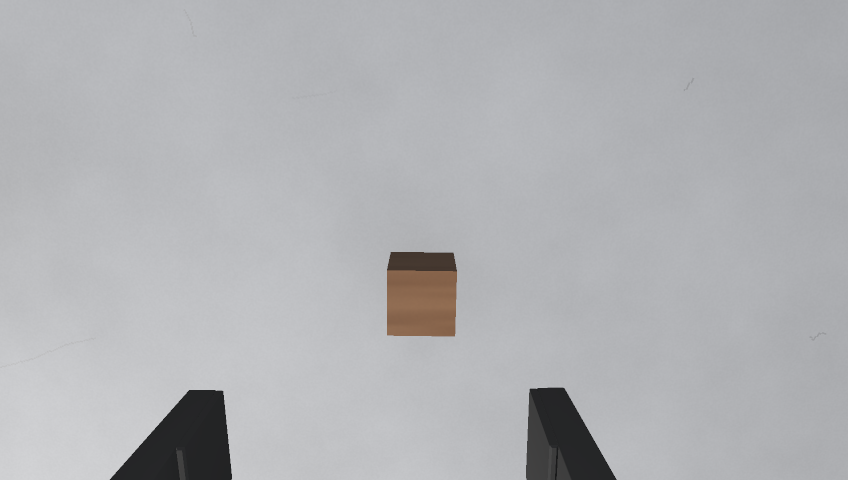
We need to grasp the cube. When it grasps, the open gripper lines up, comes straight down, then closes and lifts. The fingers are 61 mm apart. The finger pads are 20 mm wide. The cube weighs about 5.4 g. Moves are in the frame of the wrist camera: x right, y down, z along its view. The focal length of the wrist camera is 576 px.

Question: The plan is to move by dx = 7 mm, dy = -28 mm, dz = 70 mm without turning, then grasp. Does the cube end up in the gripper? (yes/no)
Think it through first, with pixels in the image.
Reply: Open fingertips: (321, 276) and (508, 275)
Their height above the table: 4 mm
Way in: clear.
The fingers overlap it by 16 mm from their tips.
Width at the pads: 20 mm
Once gripped, the pads press on it head-on.
Weight: about 5.4 g
Center of mass: (421, 292), 4 mm horizontally from the middle of where it's gripped
The pads can hold that.
Answer: yes

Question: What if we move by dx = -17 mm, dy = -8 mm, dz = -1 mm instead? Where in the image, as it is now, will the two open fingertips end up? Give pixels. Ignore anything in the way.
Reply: (141, 398) and (443, 396)

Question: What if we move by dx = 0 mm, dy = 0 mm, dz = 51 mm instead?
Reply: (287, 376) and (496, 374)
